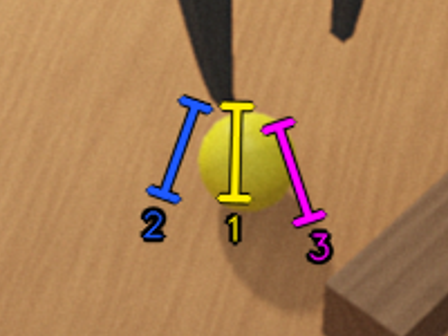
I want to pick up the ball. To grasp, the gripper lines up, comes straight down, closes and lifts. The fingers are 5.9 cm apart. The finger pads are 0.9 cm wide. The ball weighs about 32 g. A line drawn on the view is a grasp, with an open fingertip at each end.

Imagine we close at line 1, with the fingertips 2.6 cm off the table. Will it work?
Yes.
